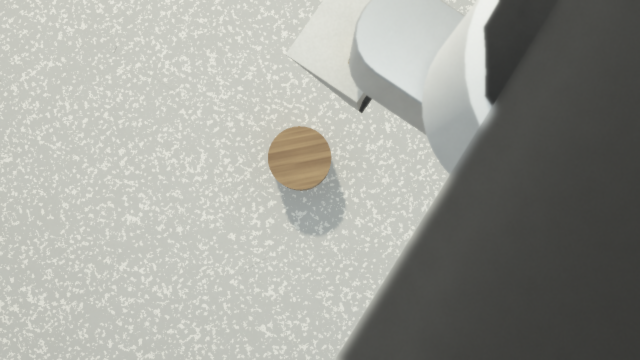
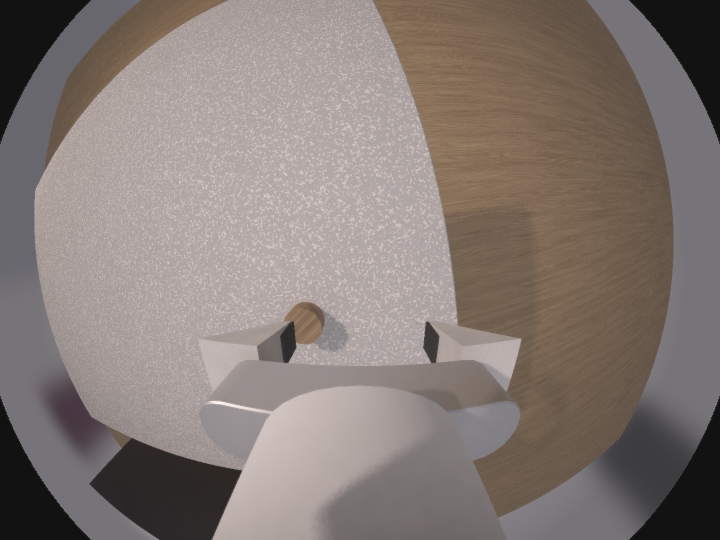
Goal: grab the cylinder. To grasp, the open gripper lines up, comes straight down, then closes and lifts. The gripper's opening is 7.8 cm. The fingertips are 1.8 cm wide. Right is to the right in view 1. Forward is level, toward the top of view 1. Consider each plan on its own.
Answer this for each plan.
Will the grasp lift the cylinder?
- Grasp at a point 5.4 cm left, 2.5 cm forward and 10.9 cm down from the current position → No.
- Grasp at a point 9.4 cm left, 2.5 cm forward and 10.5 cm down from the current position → No.
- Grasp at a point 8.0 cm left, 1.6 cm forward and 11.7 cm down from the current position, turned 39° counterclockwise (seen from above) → Yes.
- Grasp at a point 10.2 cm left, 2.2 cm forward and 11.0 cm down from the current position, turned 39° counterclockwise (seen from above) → No.
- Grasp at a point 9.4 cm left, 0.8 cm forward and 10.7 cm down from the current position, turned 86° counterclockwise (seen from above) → No.
